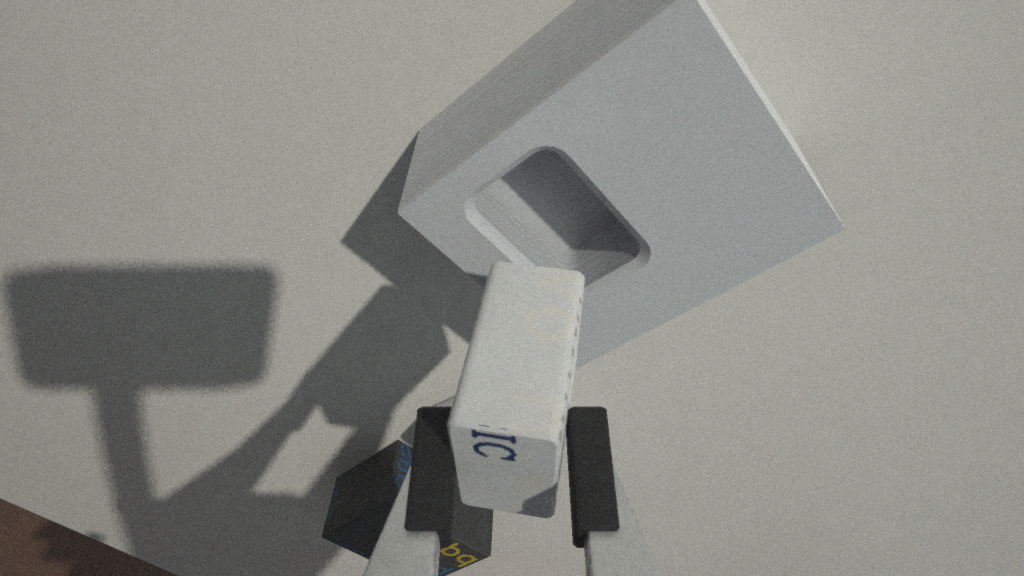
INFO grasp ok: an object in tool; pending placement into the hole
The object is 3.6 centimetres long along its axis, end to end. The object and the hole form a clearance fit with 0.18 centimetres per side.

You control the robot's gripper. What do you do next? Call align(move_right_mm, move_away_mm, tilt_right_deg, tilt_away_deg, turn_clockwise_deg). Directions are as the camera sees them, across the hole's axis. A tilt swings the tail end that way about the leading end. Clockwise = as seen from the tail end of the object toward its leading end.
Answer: align(5.1, -10.3, 9, -7, -40)
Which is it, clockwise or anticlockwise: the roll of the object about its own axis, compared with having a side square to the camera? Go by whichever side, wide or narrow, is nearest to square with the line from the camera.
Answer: Anticlockwise
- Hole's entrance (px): [559, 233]
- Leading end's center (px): [536, 315]
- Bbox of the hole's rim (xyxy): [466, 148, 648, 303]
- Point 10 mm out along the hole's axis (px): [560, 262]
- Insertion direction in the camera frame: [0.03, -0.66, 0.75]
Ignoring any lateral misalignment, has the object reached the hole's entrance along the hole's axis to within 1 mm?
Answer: No
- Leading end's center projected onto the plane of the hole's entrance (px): [536, 270]
